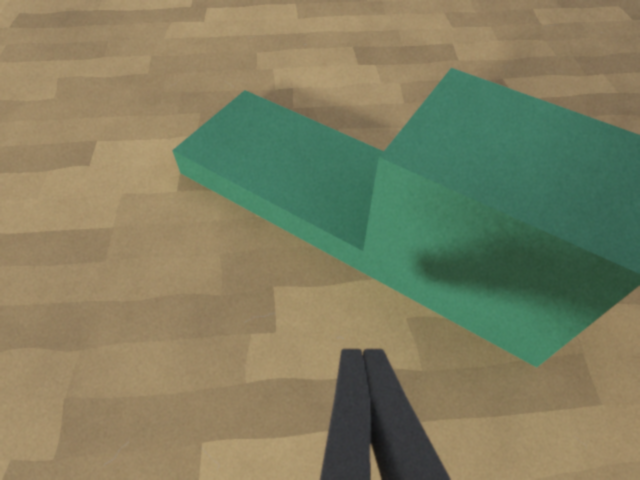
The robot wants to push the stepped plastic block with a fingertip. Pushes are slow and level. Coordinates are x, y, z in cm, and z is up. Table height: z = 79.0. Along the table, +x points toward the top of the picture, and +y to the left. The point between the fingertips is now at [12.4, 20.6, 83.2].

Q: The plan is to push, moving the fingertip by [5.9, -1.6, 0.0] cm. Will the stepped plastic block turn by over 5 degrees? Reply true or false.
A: true

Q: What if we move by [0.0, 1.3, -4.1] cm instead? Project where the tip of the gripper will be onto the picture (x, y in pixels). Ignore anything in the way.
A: [305, 416]

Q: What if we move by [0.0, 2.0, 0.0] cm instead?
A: [270, 369]
